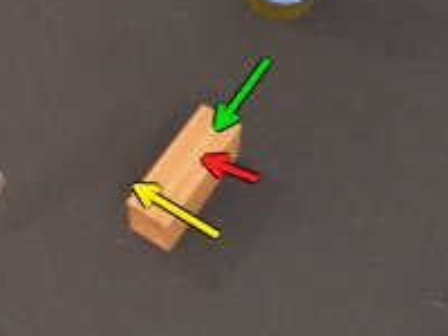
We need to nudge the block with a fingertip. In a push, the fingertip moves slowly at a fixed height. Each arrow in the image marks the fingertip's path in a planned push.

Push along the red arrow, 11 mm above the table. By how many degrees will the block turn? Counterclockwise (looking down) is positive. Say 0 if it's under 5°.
23

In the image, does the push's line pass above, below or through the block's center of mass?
Above it

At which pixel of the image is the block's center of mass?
(186, 177)

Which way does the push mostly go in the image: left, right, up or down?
left

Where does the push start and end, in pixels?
From (254, 178) to (206, 159)
